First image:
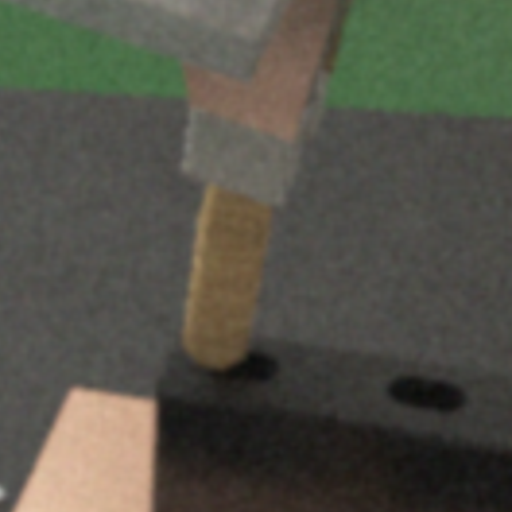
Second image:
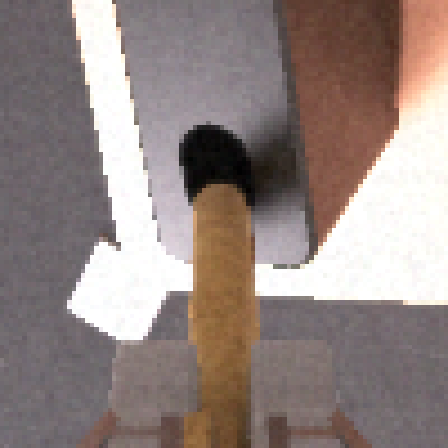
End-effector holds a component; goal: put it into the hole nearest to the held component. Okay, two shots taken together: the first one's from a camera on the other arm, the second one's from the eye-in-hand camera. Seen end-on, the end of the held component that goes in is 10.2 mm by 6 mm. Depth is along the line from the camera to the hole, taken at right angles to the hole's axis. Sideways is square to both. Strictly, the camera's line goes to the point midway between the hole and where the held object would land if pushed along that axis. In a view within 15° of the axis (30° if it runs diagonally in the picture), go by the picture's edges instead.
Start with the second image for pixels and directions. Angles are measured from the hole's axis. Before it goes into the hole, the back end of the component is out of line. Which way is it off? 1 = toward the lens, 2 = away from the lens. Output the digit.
1
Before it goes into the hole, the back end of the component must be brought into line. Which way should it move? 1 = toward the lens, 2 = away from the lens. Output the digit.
2
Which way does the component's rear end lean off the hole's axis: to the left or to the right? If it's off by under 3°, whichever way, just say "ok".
Right
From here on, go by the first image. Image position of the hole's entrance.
[240, 364]
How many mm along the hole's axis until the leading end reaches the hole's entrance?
0.9 mm
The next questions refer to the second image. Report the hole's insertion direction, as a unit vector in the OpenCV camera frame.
[0.35, -0.50, 0.79]
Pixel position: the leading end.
[224, 213]
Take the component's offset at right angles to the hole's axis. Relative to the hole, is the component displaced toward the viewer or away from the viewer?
Away from the viewer
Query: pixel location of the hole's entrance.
[217, 175]
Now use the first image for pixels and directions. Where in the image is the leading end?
[213, 357]
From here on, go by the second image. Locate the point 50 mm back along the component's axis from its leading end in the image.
[224, 399]
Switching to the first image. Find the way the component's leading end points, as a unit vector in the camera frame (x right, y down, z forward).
[-0.11, 0.56, 0.82]
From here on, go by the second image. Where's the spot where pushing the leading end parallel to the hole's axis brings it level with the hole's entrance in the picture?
[227, 210]
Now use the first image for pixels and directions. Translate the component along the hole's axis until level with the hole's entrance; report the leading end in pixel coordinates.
[212, 361]
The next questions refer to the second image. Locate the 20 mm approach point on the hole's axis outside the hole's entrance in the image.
[150, 258]
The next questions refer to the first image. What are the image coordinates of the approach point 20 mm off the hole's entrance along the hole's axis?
[248, 258]
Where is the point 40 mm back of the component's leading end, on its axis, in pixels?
[237, 206]
